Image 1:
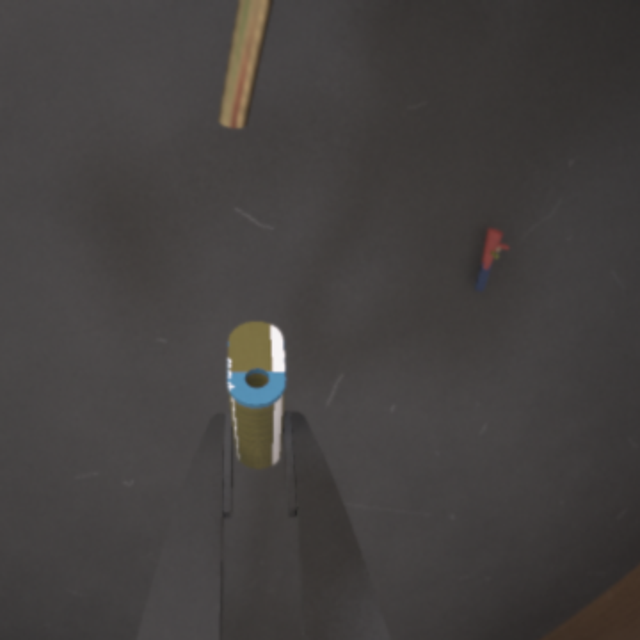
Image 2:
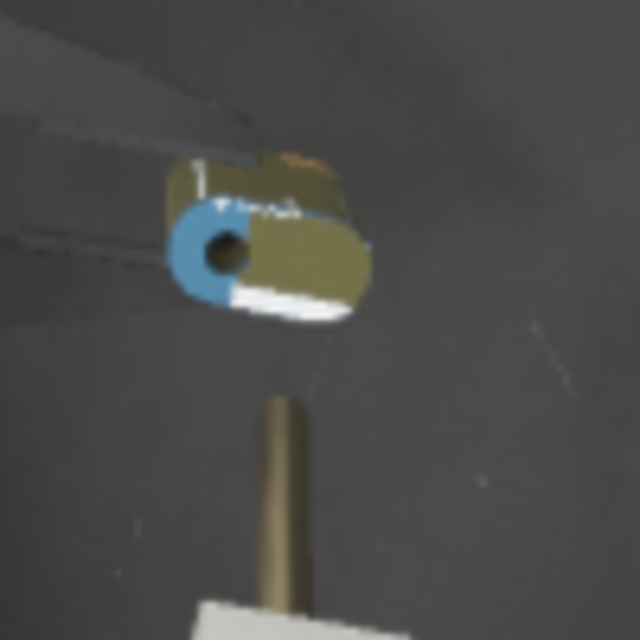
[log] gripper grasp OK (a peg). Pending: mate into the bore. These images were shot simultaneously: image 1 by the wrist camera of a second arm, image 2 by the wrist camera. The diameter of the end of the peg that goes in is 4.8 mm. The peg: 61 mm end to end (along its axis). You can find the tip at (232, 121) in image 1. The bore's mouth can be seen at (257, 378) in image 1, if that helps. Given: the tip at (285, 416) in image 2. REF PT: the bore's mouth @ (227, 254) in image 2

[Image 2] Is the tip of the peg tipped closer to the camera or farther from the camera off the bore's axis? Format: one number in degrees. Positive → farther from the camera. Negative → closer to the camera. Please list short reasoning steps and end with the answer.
Tip at (285, 416)
30 mm back along its center line: (284, 601)
If it were straight, that would be at (309, 545)
The difference has a component of 54.5 px farther from the camera
At about 10.65 px/mm, that's 54.5 / 10.65 = 5.1 mm
Its tail end leans asin(5.1 / 30) = 10° that way, so its tip points closer to the camera
Final answer: -10

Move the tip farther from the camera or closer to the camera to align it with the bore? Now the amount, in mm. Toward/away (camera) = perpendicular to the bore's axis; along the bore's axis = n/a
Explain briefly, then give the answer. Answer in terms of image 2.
Image 2: tip at (285, 416), bore at (227, 254)
Image 1: tip at (232, 121), bore at (257, 378)
Let g be the gap along the axis, d the offset away from image 2's camera, and s the offset to the right in image 2
s ≈ 3.3 mm
In image 2 it looks 16.7 mm out along the axis: 0.28 g + 0.96 d - 0.02 s = 16.7
In image 1 it looks 41.7 mm out along the axis: 0.6 g + 0.29 d + 0.75 s = 41.7
Solving: g = 66.3 mm, d = -1.9 mm
Final answer: 1.9 mm farther

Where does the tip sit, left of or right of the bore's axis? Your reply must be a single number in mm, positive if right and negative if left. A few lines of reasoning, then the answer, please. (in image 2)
Tip at (285, 416), bore at (227, 254)
Gap along the axis ≈ 66.5 mm
Pushed straight in, it lands at (249, 238)
Its miss has a component of 25.2 px right
Scale that way ≈ 7.59 px/mm
Offset = 25.2 / 7.59 = 3.3 mm
Final answer: 3.3

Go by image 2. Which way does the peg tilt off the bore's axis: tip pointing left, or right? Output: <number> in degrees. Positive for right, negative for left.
6
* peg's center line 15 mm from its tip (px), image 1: (248, 36)
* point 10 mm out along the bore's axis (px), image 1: (256, 352)
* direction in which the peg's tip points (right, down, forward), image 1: [-0.17, 0.49, 0.86]
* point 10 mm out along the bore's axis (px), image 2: (230, 275)
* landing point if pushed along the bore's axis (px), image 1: (246, 370)
